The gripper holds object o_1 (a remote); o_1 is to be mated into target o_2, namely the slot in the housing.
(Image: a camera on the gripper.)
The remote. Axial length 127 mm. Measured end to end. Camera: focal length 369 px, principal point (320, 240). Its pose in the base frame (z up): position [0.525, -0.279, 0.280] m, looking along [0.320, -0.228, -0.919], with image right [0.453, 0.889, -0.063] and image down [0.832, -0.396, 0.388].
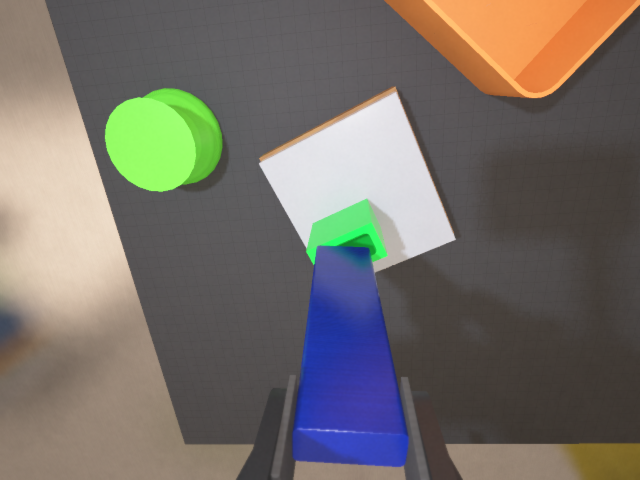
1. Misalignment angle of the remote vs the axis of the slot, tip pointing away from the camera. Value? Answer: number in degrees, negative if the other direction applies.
+1
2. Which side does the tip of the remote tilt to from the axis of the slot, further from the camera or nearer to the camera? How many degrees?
Further, 1°
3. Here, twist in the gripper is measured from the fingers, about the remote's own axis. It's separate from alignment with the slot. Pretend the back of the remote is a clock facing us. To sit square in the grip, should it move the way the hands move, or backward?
It should move backward, 4°.
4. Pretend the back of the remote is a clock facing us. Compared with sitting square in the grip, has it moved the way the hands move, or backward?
It has moved the way the hands move, 4°.
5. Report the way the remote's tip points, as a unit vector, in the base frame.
[0.00, -0.03, -1.00]
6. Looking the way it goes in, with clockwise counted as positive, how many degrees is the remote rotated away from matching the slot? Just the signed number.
+29
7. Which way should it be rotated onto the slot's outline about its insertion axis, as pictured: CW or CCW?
CCW
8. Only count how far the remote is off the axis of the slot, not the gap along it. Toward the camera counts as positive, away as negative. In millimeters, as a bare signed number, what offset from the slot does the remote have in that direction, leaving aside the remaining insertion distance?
-1.3
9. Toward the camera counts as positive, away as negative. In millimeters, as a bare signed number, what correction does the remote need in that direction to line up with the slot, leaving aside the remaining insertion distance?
1.3
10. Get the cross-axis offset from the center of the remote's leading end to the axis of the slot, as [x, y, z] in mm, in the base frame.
[-0.1, 2.8, 0.0]
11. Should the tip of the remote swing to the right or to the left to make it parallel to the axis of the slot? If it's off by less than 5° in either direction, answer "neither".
neither
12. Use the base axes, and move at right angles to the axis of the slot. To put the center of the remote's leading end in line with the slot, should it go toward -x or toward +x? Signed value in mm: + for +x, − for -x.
-0.1
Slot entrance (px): (346, 253)
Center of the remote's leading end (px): (342, 255)
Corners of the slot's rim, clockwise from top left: (315, 254), (367, 231), (378, 252), (326, 274)
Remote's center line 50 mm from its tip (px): (344, 300)
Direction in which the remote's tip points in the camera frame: [0.04, -0.38, 0.93]
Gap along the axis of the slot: 0.5 mm
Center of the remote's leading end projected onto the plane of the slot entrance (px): (342, 255)
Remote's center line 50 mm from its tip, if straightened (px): (341, 301)
